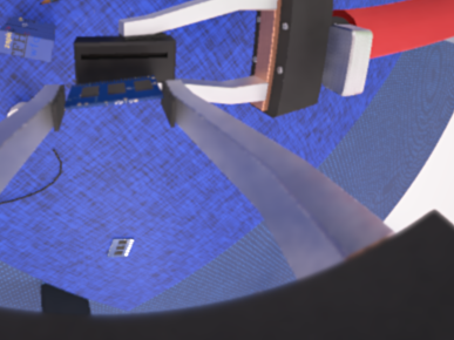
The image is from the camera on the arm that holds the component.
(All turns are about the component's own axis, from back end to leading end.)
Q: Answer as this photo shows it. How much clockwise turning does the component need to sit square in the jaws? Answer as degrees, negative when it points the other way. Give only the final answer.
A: +5

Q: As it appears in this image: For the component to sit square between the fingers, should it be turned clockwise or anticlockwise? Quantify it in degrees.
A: Clockwise, 5 deg
